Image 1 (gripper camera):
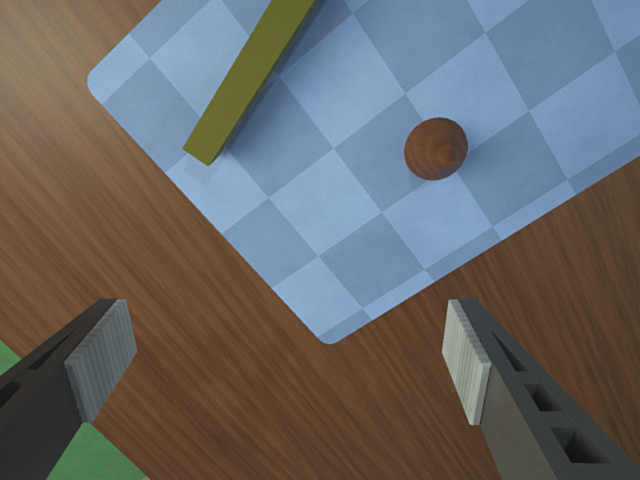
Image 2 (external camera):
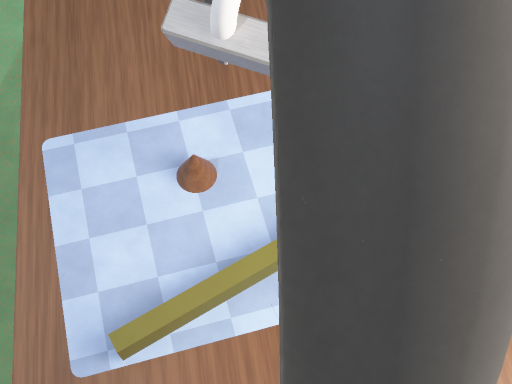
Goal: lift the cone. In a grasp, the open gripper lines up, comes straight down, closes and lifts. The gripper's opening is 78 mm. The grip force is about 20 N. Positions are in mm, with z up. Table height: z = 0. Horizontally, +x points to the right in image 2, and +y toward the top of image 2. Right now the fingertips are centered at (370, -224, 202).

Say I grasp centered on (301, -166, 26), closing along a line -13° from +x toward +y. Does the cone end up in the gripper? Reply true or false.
false
